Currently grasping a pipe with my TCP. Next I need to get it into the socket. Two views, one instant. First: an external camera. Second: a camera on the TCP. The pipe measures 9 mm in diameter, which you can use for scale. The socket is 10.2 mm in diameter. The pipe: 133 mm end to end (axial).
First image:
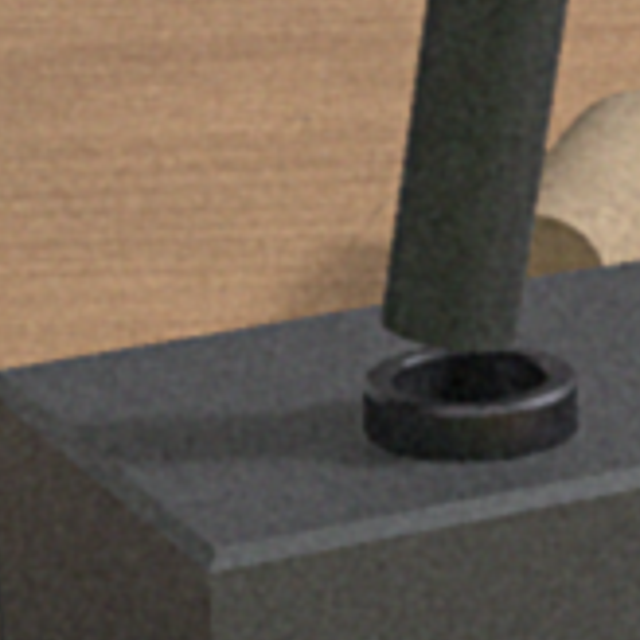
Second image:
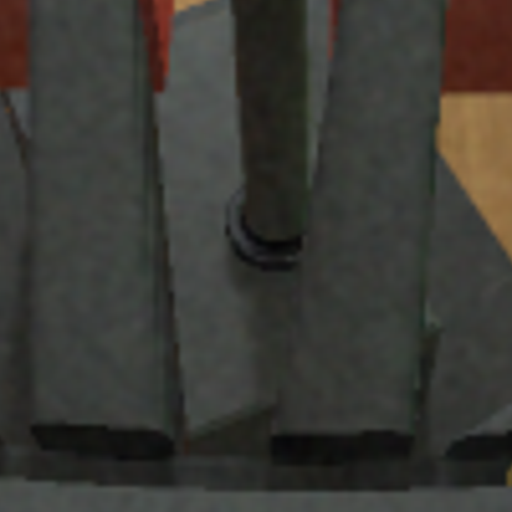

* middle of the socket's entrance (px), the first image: (469,374)
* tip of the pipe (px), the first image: (448,329)
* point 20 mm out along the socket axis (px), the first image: (461,76)
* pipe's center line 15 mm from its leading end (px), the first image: (481,106)
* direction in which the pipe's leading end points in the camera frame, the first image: [-0.14, 0.94, 0.30]
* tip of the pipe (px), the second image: (277,214)
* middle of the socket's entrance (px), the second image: (275,216)
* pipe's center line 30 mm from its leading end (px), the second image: (272,71)
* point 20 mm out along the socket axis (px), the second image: (273,148)
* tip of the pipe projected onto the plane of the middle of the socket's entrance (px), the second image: (278,225)
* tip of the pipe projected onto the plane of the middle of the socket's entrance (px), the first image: (449,376)

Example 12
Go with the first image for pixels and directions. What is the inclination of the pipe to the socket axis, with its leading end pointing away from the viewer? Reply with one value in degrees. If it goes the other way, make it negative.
0

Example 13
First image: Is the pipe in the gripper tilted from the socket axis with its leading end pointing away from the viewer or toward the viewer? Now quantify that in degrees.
0 deg

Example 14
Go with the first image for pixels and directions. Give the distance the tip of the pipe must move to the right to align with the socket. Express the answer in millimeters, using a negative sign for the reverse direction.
1.3

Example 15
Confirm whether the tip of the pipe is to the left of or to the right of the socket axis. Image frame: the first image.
left

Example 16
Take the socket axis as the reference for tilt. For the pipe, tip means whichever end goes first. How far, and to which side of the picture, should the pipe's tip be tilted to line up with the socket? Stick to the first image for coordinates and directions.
10° to the right

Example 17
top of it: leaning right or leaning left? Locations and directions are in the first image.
right

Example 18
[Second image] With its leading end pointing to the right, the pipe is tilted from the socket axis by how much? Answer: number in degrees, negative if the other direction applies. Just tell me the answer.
0
